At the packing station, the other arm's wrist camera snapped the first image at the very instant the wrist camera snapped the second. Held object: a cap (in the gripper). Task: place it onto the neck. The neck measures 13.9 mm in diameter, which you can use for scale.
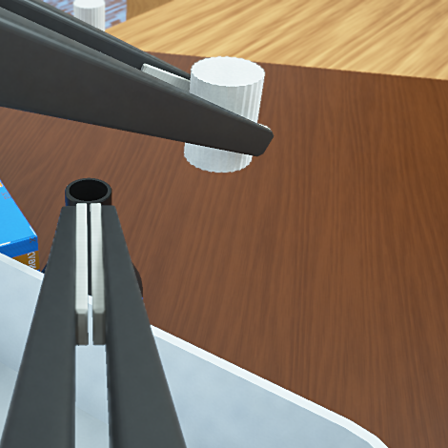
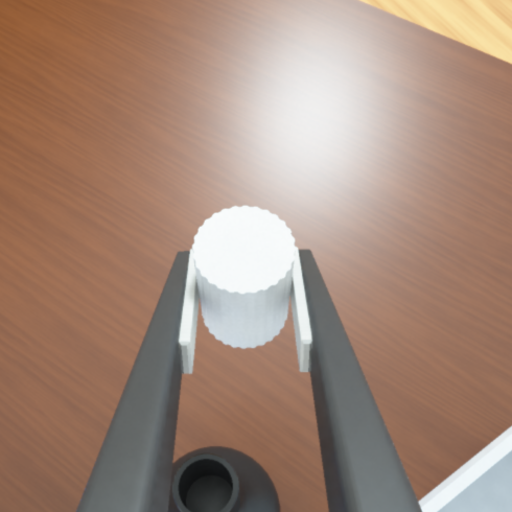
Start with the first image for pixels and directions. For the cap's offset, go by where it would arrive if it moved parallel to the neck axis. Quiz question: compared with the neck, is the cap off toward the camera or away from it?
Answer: Away from it
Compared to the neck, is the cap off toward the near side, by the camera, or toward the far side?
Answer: Toward the far side, 8.1 mm.
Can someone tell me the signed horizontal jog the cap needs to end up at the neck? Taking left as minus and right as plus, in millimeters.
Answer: -36.7 mm
